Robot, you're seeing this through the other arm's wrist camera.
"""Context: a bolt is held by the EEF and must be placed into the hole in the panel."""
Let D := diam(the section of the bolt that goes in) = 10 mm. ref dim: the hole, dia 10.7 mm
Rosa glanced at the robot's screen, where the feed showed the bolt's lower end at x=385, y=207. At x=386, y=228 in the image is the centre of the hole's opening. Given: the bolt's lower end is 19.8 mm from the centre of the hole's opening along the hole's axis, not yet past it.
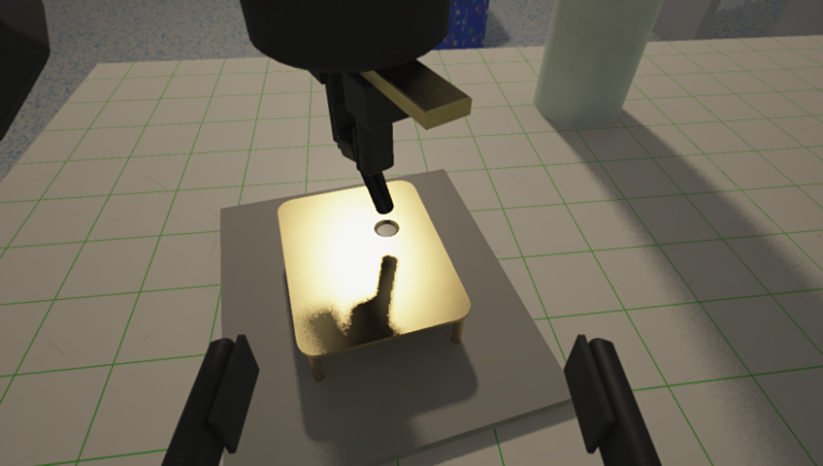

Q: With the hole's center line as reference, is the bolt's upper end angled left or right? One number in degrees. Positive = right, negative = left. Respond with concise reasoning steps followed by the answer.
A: Lower end at x=385, y=207
20 mm back along its center line: x=374, y=180
If it were straight, that would be at x=384, y=176
The difference has a component of 9.5 px left
At about 2.12 px/mm, that's 9.5 / 2.12 = 4.5 mm
Its upper end leans asin(4.5 / 20) = 13° that way, so its lower end points right
=> -13
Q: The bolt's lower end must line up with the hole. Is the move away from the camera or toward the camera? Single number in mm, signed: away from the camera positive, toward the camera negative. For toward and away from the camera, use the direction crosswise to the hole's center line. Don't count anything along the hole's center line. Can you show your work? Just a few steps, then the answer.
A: Lower end at x=385, y=207, hole at x=386, y=228
Gap along the axis ≈ 19.8 mm
Pushed straight in, it lands at x=386, y=235
Its miss has a component of 7.1 px toward the camera
Scale that way ≈ 1.31 px/mm
Offset = 7.1 / 1.31 = 5.4 mm
=> 5.4
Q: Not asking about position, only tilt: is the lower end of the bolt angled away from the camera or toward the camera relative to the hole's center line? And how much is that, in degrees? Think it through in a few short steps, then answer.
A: Lower end at x=385, y=207
20 mm back along its center line: x=374, y=180
If it were straight, that would be at x=384, y=176
The difference has a component of 3.0 px toward the camera
At about 1.32 px/mm, that's 3.0 / 1.32 = 2.3 mm
Its upper end leans asin(2.3 / 20) = 7° that way, so its lower end points away from the camera
=> away, 7 deg
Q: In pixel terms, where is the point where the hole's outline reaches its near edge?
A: x=386, y=235
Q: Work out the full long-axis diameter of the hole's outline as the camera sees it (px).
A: 19 px
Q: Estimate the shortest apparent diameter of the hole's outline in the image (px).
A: 14 px
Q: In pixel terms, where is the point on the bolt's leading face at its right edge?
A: x=394, y=206
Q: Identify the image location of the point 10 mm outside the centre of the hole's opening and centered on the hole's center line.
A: x=386, y=214
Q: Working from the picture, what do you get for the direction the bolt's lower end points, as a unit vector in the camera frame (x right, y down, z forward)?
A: [0.20, 0.59, 0.78]
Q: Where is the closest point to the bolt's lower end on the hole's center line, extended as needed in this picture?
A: x=385, y=200
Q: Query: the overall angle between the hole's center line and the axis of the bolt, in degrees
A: 14 deg
